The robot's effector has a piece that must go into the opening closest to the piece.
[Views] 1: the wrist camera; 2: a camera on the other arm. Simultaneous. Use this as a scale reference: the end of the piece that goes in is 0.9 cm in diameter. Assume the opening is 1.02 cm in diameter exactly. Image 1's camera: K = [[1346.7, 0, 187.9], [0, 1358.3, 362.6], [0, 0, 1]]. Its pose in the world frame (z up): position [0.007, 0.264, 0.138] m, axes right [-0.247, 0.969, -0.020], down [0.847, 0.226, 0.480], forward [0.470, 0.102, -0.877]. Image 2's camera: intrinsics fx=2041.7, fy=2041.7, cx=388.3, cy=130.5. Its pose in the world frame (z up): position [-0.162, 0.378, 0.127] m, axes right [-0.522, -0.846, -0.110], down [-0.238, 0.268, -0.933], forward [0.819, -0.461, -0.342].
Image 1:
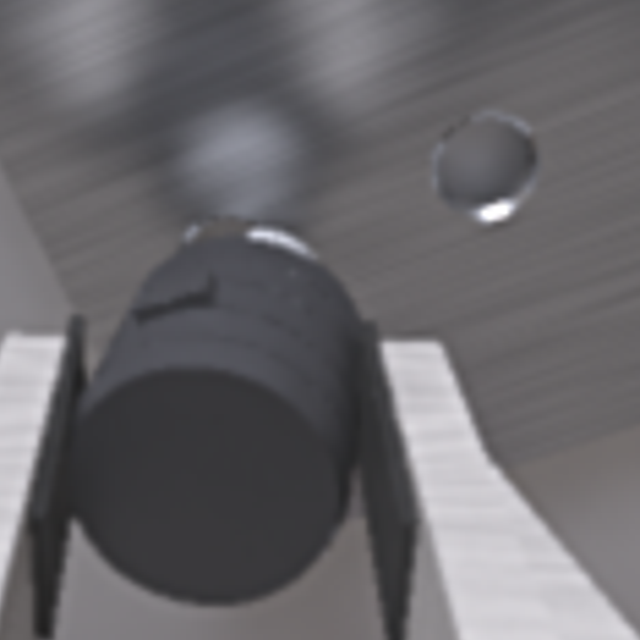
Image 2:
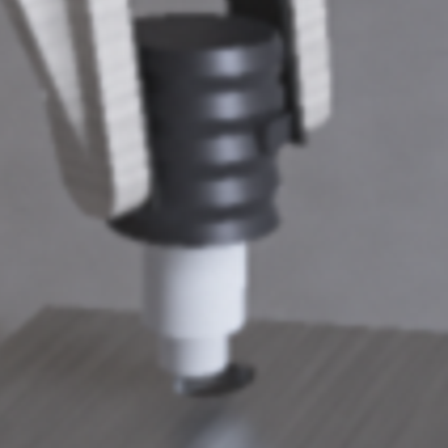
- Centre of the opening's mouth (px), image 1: [228, 264]
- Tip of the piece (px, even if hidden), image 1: [269, 272]
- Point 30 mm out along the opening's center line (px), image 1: [230, 408]
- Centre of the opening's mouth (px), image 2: [215, 378]
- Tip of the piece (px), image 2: [192, 363]
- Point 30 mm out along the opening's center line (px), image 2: [182, 169]
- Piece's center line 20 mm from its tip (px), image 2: [193, 218]
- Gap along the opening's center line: 4.4 mm
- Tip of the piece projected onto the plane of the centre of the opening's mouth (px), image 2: [197, 393]
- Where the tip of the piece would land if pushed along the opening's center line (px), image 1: [268, 254]

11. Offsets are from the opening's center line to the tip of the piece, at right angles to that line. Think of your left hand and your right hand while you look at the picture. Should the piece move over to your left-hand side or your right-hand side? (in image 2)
It should move over to the right-hand side.

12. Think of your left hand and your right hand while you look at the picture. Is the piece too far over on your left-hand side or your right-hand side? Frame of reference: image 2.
It's too far over on the left-hand side.

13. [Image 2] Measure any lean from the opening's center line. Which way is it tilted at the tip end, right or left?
left

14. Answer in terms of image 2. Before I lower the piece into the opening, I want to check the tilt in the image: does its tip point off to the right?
No

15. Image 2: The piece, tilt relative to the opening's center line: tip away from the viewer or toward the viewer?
Toward

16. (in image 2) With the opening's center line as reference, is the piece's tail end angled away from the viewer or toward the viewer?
Away

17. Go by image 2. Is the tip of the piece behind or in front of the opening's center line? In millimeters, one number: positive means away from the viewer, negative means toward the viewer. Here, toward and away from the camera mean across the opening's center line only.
-3.5

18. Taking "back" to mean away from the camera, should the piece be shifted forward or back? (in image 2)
back

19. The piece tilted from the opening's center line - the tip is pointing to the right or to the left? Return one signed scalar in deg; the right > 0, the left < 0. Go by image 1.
8

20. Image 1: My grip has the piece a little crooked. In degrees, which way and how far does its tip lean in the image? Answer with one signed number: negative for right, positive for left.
-8°
